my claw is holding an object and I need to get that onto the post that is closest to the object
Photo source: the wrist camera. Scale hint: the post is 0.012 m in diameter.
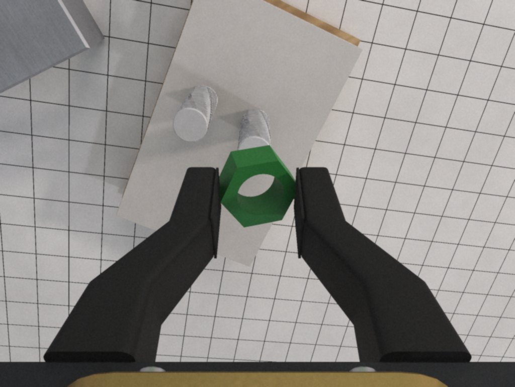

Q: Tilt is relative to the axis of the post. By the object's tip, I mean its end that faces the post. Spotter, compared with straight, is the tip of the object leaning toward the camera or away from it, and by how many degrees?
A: Toward the camera, 7°
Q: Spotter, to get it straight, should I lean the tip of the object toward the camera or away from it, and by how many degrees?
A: Away from the camera, 7°
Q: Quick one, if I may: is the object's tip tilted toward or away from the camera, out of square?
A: Toward
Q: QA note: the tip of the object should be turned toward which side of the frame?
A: Right
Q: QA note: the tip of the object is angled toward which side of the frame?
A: Left
